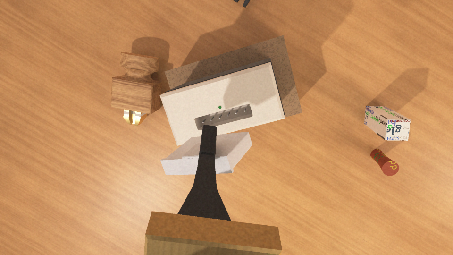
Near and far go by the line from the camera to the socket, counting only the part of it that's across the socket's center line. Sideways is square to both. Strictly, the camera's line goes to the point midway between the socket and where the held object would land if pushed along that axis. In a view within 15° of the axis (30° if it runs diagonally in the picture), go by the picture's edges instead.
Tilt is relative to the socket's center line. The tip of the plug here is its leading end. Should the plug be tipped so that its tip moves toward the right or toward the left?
Its tip should move toward the left.
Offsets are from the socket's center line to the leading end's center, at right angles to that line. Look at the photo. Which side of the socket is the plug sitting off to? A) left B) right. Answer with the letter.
B
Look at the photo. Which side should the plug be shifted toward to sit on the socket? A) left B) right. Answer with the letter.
A
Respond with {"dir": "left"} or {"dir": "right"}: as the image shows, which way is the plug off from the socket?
{"dir": "right"}
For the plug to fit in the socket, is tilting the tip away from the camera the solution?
Yes
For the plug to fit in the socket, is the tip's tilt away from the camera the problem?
No
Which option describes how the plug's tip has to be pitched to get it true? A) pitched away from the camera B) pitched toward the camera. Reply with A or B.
A
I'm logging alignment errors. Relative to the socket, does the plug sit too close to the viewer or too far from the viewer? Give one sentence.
It sits too far from the viewer.
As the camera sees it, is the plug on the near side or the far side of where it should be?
the far side
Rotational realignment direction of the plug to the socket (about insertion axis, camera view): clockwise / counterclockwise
counterclockwise
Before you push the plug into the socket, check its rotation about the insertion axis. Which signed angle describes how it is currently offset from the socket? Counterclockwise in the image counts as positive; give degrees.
-2°
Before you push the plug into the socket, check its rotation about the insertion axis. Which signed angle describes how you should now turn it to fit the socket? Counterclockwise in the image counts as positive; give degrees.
+2°
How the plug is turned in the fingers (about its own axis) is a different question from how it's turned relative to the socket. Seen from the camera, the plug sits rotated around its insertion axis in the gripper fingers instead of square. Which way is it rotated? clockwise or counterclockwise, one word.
counterclockwise
